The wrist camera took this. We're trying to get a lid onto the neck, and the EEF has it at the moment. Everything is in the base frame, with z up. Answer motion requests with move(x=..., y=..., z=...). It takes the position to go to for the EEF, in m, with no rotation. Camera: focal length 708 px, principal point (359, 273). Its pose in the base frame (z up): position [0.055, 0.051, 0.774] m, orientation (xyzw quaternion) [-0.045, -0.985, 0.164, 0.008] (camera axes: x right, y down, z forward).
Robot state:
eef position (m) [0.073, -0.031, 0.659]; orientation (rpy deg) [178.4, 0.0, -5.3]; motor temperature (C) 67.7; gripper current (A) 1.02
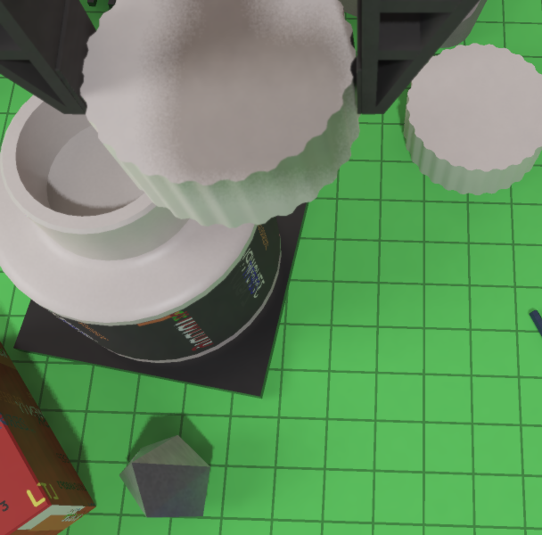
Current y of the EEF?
-0.031 m
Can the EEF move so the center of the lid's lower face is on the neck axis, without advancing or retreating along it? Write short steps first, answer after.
Now at [0.073, -0.031, 0.659]
Move by [0.038, -0.009, 0.000]
x: 0.073 + 0.038 = 0.111
y: -0.031 - 0.009 = -0.040
z: 0.659 + 0.000 = 0.659
Final answer: move(x=0.111, y=-0.040, z=0.659)
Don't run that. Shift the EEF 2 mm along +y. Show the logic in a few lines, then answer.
Now at [0.073, -0.031, 0.659]
Move by [0.000, 0.002, 0.000]
x: 0.073 + 0.000 = 0.073
y: -0.031 + 0.002 = -0.029
z: 0.659 + 0.000 = 0.659
Final answer: move(x=0.073, y=-0.029, z=0.659)
